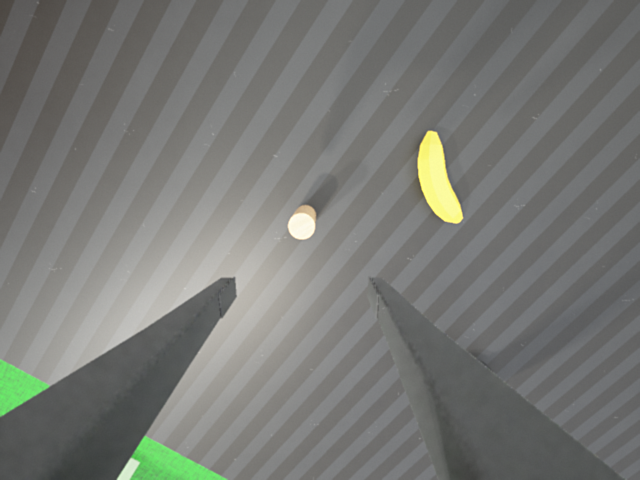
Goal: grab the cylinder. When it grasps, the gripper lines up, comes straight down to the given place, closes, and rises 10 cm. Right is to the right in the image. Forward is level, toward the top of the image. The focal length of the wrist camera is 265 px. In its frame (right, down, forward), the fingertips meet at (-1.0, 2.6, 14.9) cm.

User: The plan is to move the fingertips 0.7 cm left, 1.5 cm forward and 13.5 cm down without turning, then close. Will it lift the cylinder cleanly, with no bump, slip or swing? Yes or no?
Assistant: Yes

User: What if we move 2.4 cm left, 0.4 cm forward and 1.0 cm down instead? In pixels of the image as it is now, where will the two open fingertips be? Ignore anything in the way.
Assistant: (201, 273) and (325, 273)

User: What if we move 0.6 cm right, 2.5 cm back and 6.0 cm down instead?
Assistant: (268, 284) and (360, 284)
